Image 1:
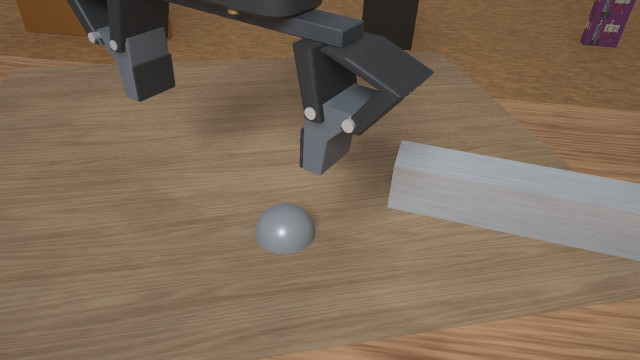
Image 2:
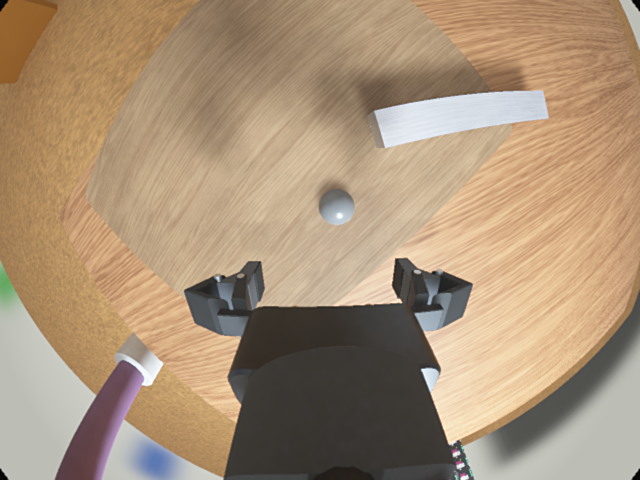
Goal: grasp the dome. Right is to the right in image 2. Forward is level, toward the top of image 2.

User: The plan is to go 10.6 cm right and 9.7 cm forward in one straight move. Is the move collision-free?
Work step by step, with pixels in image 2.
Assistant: Path of the gripper's tip: (328, 274) to (484, 142)
Height above the table: 8.0 cm to 8.0 cm
Nothing is in the way.
Answer: Yes
